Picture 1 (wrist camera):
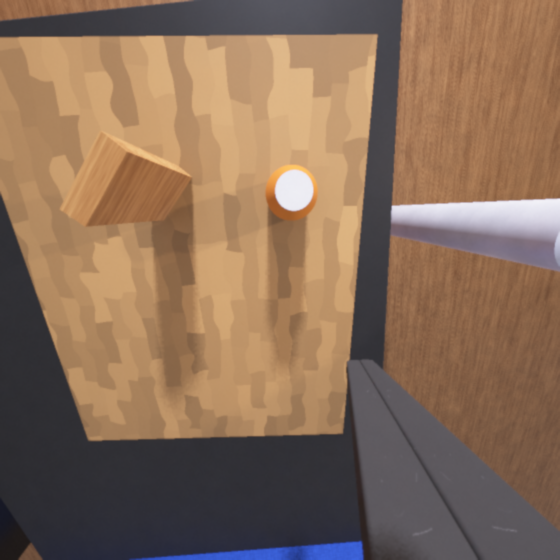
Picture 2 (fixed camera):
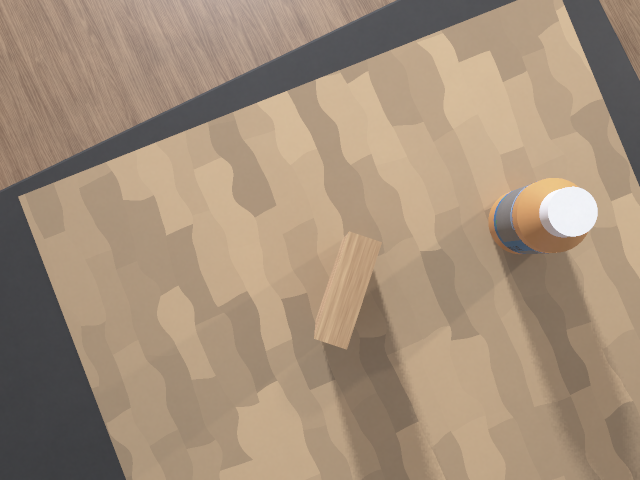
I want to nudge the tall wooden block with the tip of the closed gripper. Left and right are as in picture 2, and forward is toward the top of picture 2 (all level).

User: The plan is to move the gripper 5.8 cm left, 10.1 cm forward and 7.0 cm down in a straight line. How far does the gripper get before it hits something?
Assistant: All the way
